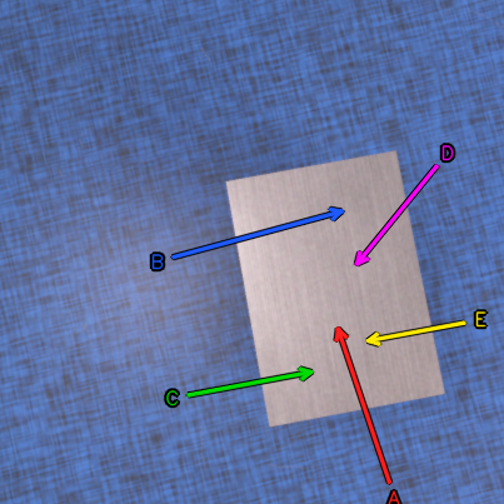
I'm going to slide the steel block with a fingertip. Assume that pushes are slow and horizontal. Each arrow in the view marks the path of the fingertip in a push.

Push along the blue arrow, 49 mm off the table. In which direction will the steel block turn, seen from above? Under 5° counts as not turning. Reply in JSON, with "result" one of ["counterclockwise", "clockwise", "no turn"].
{"result": "clockwise"}
